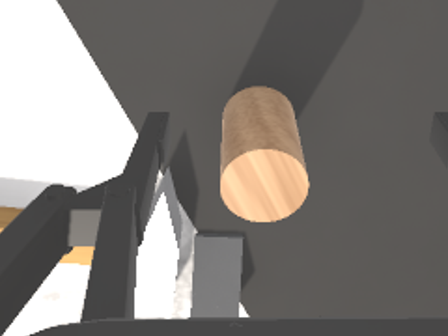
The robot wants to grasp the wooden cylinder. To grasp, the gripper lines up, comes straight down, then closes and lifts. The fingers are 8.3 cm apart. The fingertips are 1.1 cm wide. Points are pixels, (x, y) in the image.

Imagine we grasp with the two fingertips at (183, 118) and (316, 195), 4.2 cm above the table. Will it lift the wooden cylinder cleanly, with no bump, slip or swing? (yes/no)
yes
